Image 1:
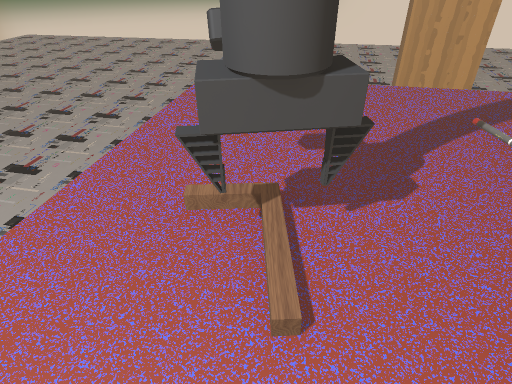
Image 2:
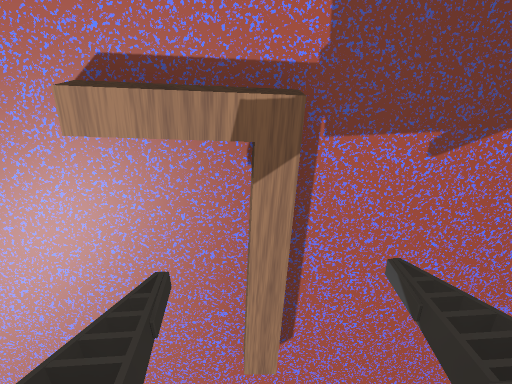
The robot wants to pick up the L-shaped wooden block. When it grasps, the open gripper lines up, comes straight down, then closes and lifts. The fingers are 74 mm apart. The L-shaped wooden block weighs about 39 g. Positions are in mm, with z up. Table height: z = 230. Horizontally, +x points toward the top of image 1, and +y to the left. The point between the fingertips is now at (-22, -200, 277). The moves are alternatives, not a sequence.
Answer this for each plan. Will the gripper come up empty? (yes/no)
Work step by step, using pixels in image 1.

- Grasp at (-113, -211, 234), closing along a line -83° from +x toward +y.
Open fingertips: (238, 331) and (356, 319)
Their height above the table: 4 mm
Way in: clear.
The fingers overlap it by 12 mm from their tips.
Width at the pads: 17 mm
Once gripped, the pads press on it head-on.
Weight: about 39 g
Center of mass: (256, 225), 95 mm horizontally from the middle of where it's gripped
The pads can hold that.
Answer: no

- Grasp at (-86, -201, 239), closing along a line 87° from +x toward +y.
Open fingertips: (225, 284) and (335, 288)
Their height above the table: 9 mm
Way in: clear.
The fingers overlap it by 8 mm from their tips.
Width at the pads: 17 mm
Once gripped, the pads press on it head-on.
Weight: about 39 g
Center of mass: (256, 225), 67 mm horizontally from the middle of where it's gripped
The pads can hold that.
Answer: no

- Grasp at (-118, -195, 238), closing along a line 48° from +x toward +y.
Open fingertips: (229, 296) and (325, 372)
Their height above the table: 8 mm
Way in: clear.
The fingers overlap it by 9 mm from their tips.
They meet a corner or a slope.
That's too steep for friction to hold.
Answer: yes

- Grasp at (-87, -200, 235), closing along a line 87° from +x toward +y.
Open fingertips: (222, 290) and (331, 293)
Their height above the table: 5 mm
Way in: clear.
The fingers overlap it by 12 mm from their tips.
Width at the pads: 17 mm
Once gripped, the pads press on it head-on.
Weight: about 39 g
Center of mass: (256, 225), 68 mm horizontally from the middle of where it's gripped
The pads can hold that.
Answer: no

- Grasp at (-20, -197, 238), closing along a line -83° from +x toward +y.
Open fingertips: (226, 228) and (313, 221)
Their height above the table: 8 mm
Way in: clear.
The fingers overlap it by 9 mm from their tips.
Width at the pads: 17 mm
Once gripped, the pads press on it head-on.
Weight: about 39 g
Center of mass: (256, 225), 15 mm horizontally from the middle of where it's gripped
The pads can hold that.
Answer: no
